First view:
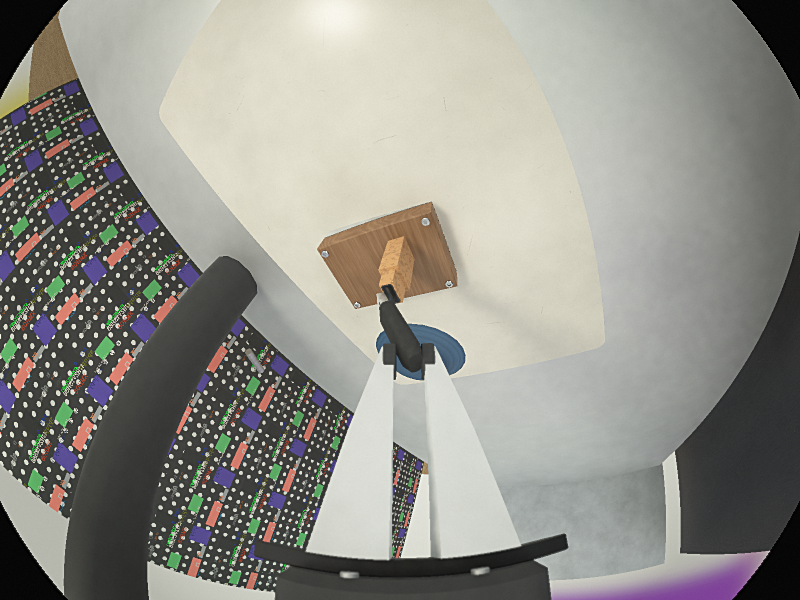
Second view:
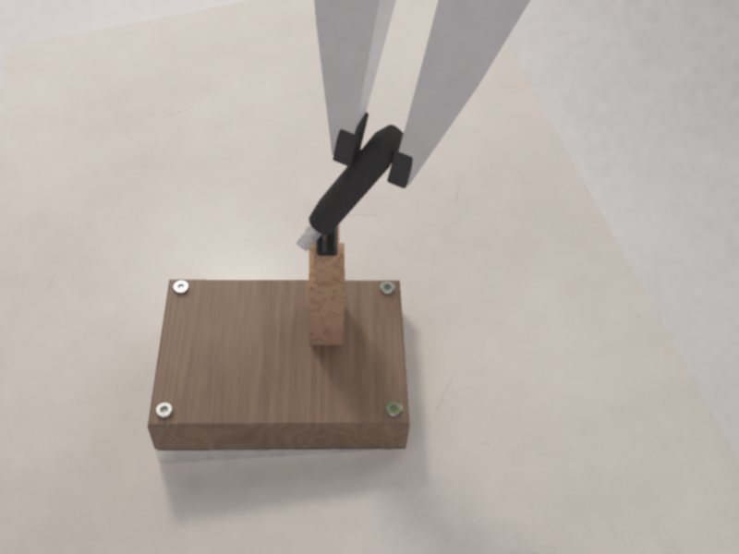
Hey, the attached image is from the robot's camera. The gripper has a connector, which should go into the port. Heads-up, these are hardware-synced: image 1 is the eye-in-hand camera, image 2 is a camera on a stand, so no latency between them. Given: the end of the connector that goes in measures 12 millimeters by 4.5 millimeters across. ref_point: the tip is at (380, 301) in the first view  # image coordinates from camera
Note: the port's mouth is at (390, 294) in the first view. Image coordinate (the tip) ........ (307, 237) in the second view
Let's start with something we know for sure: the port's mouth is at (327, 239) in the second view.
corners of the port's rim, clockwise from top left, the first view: (382, 287), (390, 284), (399, 301), (391, 303)
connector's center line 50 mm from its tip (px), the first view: (413, 359)
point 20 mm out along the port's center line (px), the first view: (385, 318)
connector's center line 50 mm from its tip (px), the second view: (387, 143)
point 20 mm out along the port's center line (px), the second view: (327, 198)
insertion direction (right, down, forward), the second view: [-0.05, 0.62, 0.78]
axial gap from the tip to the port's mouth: 2.8 mm
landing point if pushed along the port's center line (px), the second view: (307, 242)
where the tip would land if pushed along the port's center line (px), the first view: (381, 298)
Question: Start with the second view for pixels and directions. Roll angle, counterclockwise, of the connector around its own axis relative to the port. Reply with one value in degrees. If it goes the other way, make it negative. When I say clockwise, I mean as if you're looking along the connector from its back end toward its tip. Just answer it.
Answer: -22
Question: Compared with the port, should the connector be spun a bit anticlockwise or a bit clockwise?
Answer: anticlockwise
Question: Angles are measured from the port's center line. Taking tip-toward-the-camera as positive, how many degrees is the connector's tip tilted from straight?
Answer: -3 degrees
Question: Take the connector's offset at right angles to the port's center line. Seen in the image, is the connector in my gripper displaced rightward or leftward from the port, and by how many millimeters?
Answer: Leftward, 6.7 mm
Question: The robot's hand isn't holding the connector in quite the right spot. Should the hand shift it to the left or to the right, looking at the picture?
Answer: It should shift it to the right.
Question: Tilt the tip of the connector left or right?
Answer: Right
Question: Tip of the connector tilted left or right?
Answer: Left
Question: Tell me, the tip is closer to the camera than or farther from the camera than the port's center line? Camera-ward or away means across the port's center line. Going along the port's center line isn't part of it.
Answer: closer
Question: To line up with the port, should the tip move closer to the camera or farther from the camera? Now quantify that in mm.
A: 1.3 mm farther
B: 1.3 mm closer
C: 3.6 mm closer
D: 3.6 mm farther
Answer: A
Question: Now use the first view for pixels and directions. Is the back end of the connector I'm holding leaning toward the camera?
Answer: Yes.
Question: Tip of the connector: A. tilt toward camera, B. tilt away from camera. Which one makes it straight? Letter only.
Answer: A
